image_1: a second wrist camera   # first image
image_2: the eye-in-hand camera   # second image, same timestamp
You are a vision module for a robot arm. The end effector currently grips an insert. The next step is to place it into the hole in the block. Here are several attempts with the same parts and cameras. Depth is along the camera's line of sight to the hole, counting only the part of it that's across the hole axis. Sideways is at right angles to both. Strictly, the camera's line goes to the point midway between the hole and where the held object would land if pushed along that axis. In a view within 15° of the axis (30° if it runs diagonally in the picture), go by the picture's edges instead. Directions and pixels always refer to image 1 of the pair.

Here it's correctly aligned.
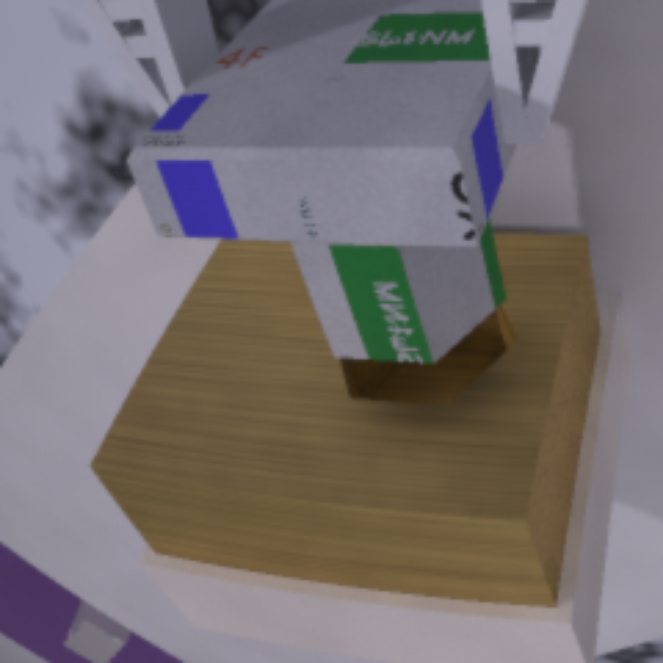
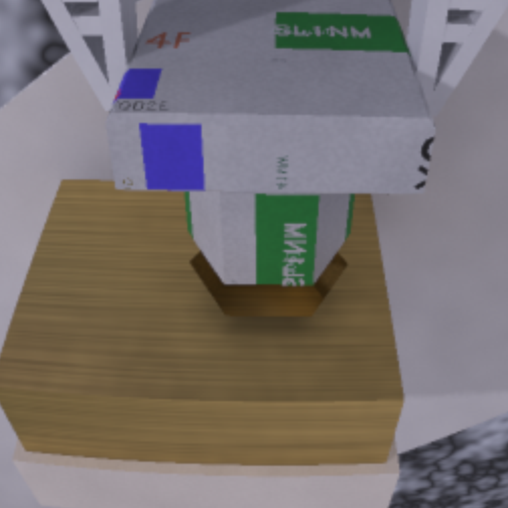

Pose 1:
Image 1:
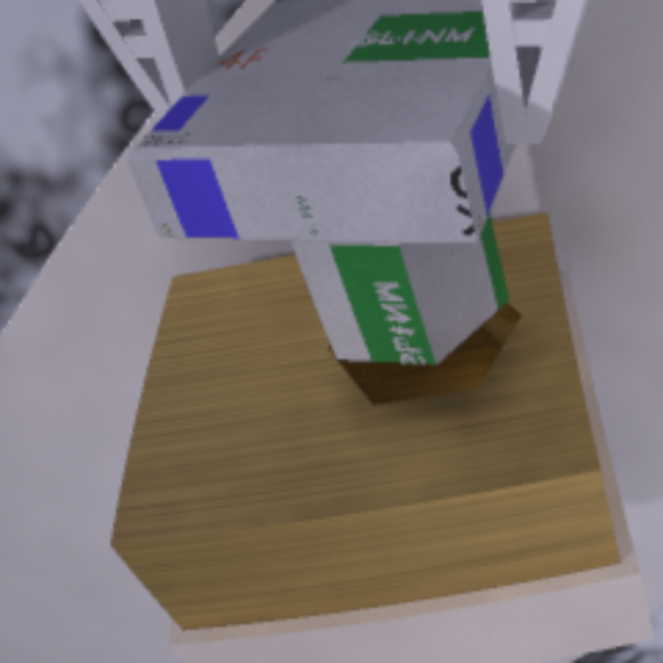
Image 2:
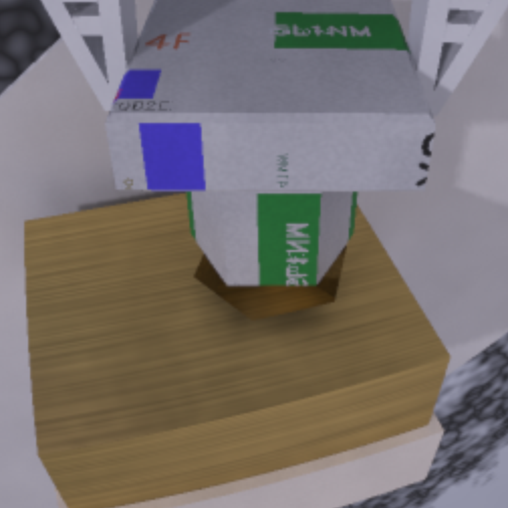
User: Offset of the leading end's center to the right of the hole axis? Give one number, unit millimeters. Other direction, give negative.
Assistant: -0.1
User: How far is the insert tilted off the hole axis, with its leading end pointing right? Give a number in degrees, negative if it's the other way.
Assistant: 0.6
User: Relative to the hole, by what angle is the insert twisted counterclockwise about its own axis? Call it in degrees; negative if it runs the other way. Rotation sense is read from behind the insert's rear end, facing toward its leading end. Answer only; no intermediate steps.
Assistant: -17.1
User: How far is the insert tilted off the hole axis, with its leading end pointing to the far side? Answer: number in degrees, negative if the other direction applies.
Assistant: -0.5
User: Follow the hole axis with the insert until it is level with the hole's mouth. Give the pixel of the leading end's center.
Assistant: x=422, y=332
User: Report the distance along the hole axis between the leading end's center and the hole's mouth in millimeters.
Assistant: 6.1 mm
